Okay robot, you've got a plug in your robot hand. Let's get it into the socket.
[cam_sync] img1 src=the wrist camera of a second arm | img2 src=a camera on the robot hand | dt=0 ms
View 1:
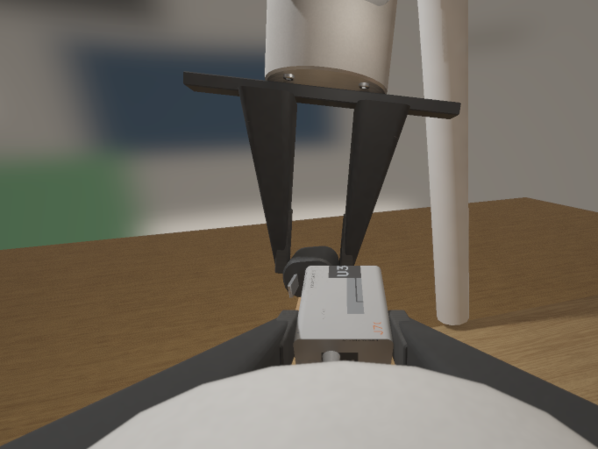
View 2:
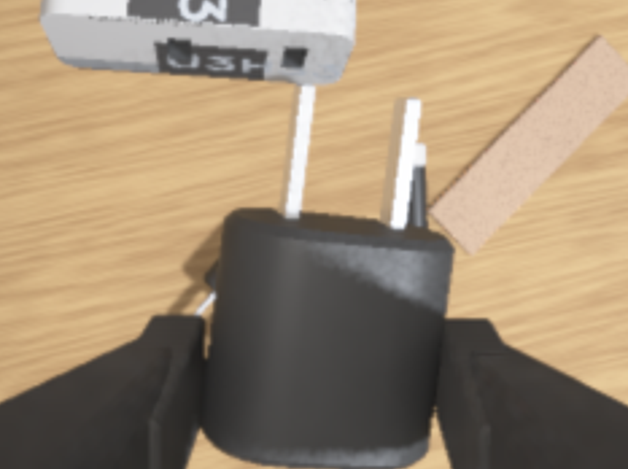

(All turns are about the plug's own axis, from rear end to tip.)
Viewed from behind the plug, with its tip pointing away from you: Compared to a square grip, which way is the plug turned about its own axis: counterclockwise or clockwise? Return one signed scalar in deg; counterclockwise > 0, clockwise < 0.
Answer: -11
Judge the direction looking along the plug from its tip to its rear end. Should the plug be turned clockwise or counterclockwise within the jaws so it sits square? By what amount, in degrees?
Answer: 11 deg clockwise
